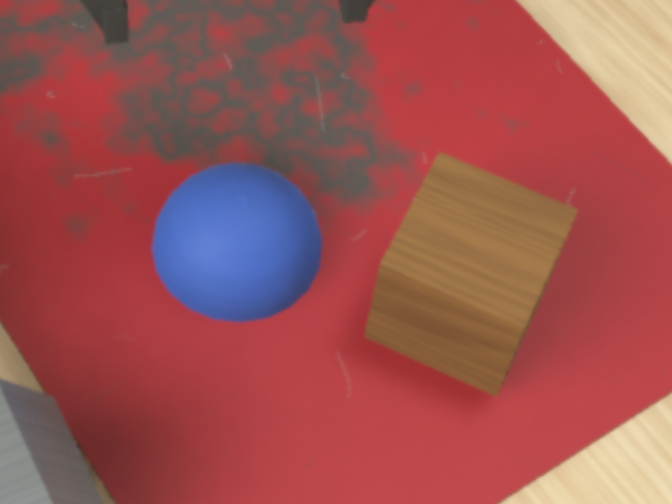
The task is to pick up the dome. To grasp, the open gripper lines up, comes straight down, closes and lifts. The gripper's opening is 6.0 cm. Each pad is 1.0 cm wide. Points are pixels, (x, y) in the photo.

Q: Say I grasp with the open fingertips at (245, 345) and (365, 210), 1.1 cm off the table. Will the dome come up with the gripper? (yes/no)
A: no
